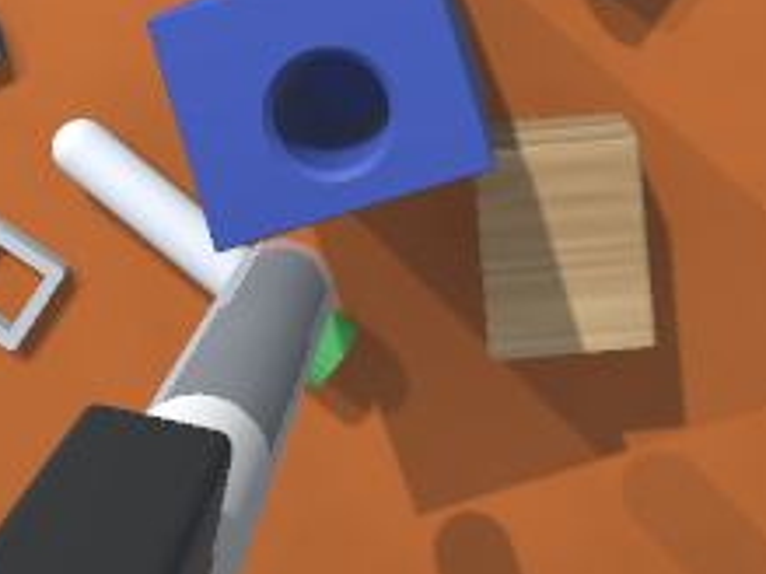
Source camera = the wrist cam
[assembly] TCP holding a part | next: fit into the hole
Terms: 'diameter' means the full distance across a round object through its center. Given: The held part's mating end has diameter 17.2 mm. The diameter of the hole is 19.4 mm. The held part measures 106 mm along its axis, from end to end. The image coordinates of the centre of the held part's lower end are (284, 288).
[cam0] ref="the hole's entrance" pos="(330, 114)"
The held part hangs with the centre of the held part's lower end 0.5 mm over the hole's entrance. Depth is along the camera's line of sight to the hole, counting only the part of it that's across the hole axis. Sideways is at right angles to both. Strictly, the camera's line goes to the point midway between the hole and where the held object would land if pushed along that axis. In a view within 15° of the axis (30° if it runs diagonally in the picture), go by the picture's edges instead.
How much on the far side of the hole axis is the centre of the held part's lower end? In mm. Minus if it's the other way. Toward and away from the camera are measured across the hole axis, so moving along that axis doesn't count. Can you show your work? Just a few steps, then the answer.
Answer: Leading end at (284, 288), hole at (330, 114)
Gap along the axis ≈ 0.5 mm
Pushed straight in, it lands at (284, 287)
Its miss has a component of 176.4 px further from the camera
Scale that way ≈ 6.08 px/mm
Offset = 176.4 / 6.08 = 29.0 mm
=> 29.0
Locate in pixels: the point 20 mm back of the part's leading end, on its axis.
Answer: (258, 342)
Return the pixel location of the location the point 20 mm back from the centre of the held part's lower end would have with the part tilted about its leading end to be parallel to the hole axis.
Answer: (263, 339)
